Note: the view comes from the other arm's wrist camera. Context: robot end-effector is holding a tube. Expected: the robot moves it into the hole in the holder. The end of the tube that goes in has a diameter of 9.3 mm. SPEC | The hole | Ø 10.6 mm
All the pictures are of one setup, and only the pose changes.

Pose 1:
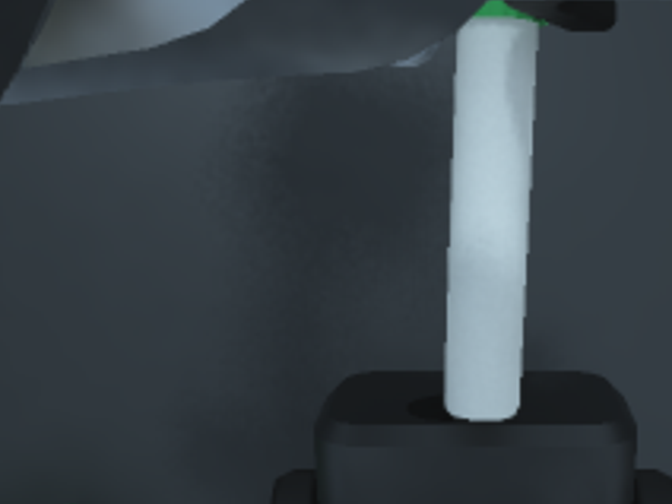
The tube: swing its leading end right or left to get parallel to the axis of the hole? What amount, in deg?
right, 2 degrees

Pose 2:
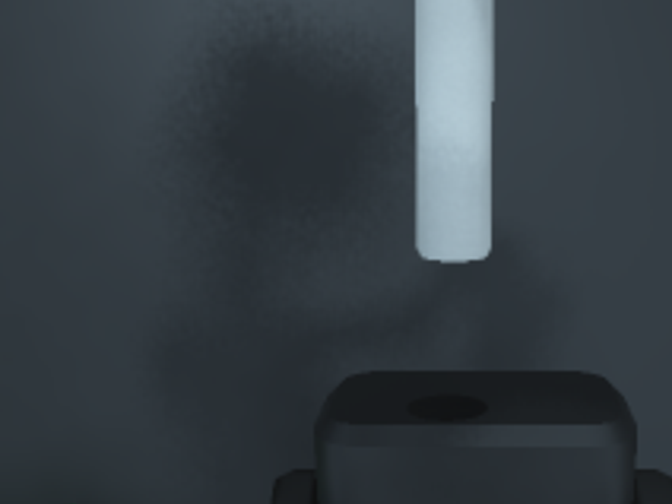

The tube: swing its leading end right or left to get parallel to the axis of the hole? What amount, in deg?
0 degrees

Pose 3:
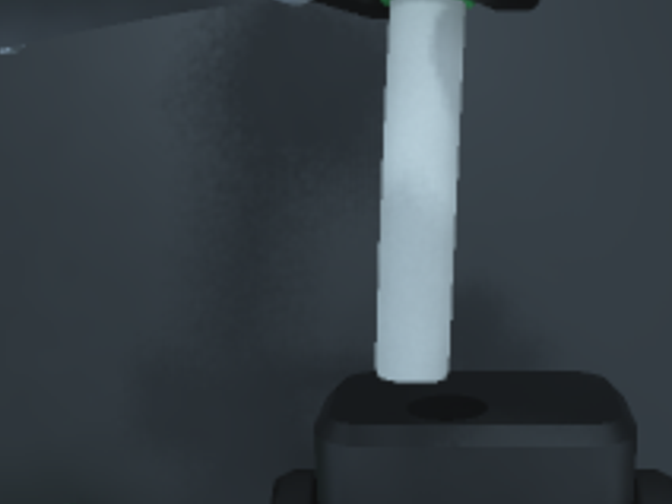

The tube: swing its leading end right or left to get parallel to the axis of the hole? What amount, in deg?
right, 3 degrees

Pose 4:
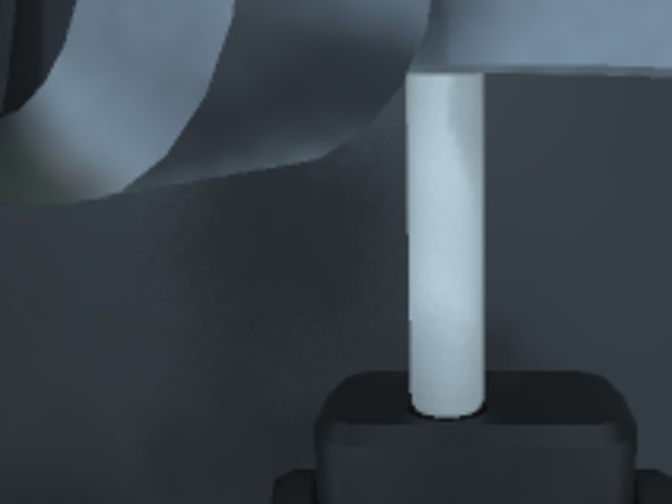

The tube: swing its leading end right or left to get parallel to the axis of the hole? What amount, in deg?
0 degrees

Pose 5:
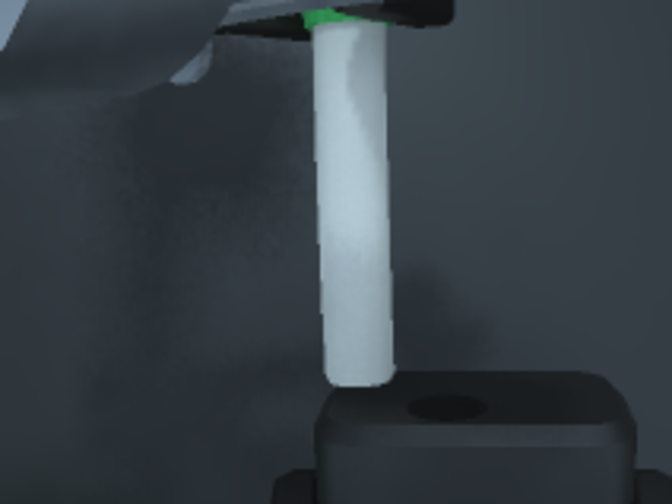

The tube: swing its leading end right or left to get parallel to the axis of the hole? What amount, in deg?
left, 1 degree

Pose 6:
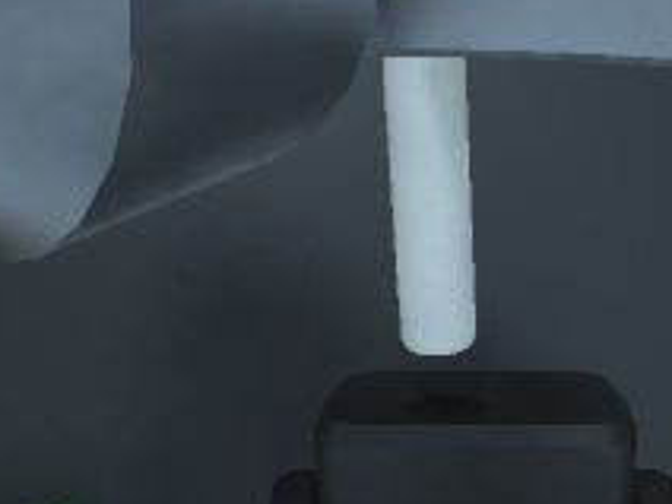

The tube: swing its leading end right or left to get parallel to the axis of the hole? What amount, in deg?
left, 2 degrees

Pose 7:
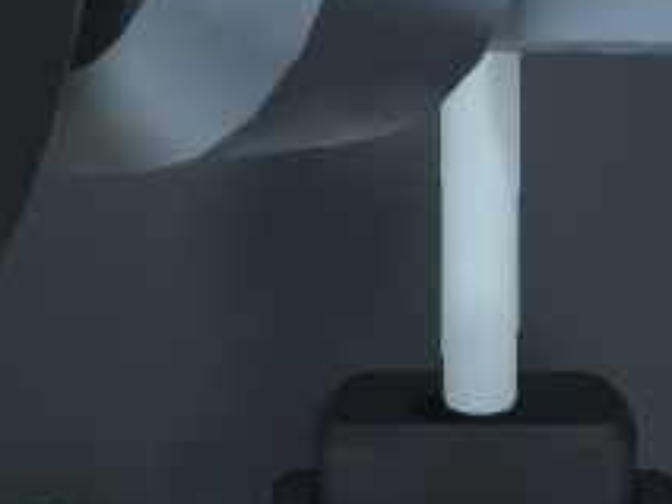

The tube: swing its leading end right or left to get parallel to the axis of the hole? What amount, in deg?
0 degrees

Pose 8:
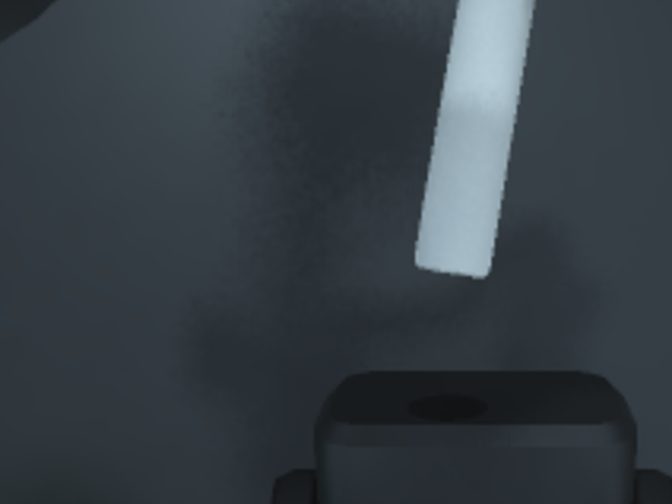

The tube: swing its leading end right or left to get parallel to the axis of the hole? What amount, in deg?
right, 10 degrees
